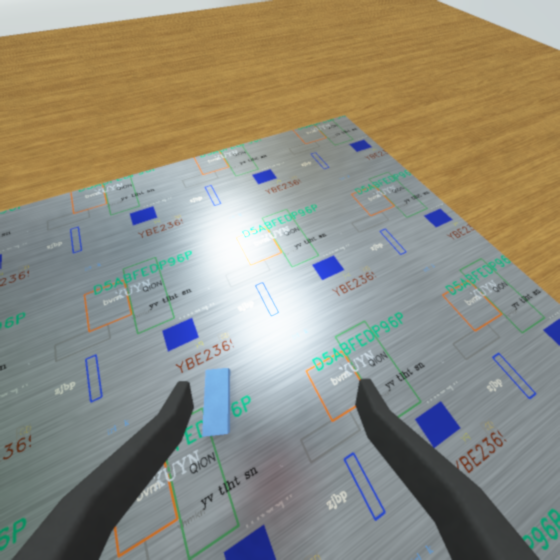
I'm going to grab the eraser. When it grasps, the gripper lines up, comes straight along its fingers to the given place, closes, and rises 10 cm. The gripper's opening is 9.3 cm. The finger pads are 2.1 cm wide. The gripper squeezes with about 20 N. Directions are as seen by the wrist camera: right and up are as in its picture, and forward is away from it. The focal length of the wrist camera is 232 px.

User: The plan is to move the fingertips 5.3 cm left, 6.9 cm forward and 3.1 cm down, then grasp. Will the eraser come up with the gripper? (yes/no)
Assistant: yes

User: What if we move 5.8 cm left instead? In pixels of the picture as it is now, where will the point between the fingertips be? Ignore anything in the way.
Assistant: [171, 394]

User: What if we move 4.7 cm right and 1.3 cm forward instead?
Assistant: [351, 384]

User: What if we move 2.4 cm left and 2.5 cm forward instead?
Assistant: [240, 375]

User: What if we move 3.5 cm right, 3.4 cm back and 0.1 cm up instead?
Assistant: [358, 432]
